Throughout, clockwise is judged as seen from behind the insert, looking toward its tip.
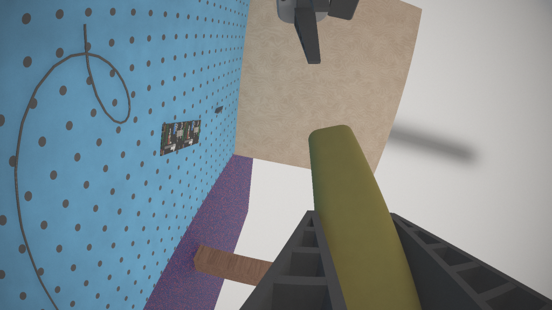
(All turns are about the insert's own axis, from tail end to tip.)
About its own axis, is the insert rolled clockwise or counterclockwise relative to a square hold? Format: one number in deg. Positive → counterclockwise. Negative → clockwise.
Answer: +18
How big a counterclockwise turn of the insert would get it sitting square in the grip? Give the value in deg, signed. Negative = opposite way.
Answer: -18
